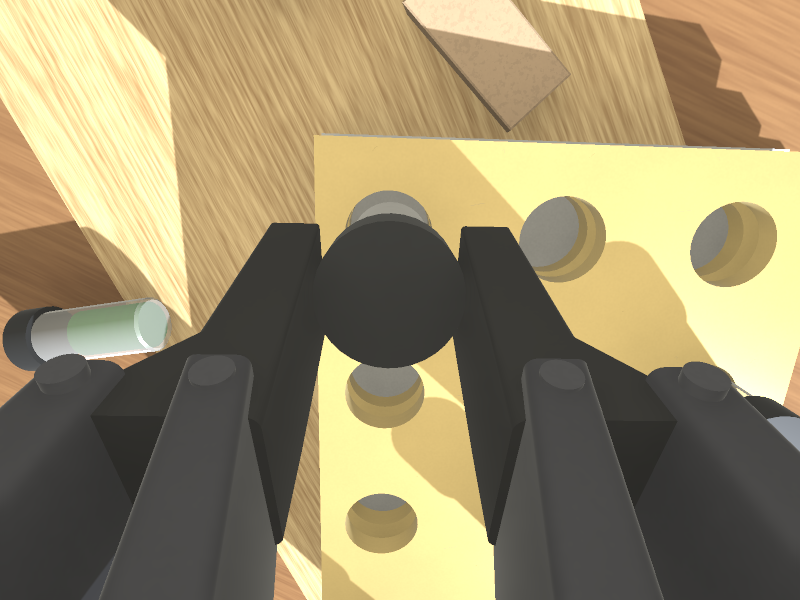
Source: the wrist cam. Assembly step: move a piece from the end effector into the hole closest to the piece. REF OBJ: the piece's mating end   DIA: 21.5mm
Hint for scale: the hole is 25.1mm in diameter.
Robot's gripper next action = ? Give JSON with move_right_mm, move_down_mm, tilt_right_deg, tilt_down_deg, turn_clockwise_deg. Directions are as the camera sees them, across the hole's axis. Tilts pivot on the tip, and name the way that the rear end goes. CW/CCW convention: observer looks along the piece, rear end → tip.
{"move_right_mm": -0.5, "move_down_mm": -1.1, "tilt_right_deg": 0, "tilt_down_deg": 0, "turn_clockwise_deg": 0}

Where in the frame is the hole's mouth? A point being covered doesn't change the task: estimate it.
(388, 235)

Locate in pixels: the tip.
(390, 240)

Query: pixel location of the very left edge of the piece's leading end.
(356, 240)

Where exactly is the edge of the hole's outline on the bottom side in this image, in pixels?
(389, 277)

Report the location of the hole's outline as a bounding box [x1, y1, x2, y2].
[345, 190, 432, 277]

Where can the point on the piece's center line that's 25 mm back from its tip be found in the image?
(390, 258)

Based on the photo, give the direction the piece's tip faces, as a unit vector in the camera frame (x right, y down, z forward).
[-0.02, -0.29, 0.96]

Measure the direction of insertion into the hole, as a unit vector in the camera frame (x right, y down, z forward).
[-0.01, -0.29, 0.96]

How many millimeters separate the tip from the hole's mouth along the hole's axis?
Unclear from nearly end-on: about 0 to 13 mm. A look from the side would settle it.

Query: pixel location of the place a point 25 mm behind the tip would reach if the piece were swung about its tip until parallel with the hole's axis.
(389, 258)

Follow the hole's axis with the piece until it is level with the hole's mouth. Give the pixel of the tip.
(390, 239)
